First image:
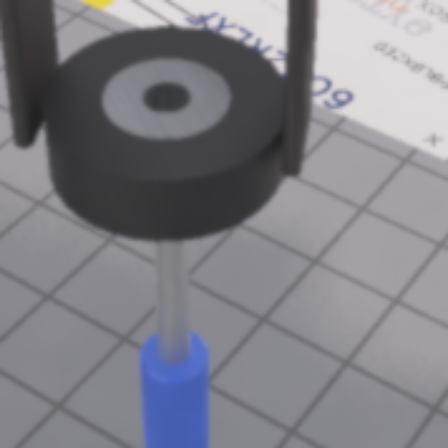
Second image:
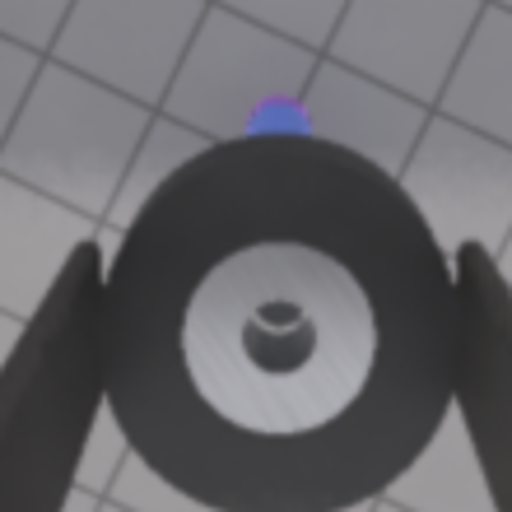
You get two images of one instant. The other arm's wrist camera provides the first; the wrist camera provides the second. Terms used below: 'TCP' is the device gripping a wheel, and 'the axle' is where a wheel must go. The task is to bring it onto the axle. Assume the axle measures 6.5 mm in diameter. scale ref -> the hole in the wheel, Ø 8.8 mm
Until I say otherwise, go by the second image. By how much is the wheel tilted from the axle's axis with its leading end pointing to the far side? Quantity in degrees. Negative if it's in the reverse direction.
0
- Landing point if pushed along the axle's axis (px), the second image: (279, 298)
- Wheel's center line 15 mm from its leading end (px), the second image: (279, 337)
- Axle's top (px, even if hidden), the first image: (168, 164)
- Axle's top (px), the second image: (279, 302)
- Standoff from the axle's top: 0.1 mm

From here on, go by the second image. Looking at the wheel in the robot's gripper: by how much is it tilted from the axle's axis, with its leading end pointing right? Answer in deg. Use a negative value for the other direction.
0
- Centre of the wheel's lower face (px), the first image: (168, 161)
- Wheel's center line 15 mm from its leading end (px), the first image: (166, 97)
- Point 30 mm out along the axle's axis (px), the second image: (279, 390)

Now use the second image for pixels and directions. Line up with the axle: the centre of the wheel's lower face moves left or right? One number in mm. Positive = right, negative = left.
0.0

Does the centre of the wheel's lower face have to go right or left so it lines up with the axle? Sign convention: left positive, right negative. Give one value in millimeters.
0.0
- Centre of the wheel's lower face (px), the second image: (279, 298)
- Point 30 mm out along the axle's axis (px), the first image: (164, 31)

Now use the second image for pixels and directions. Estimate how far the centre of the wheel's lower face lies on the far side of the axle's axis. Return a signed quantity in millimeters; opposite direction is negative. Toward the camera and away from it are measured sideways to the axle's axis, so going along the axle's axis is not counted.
-0.5
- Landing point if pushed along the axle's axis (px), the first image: (168, 162)
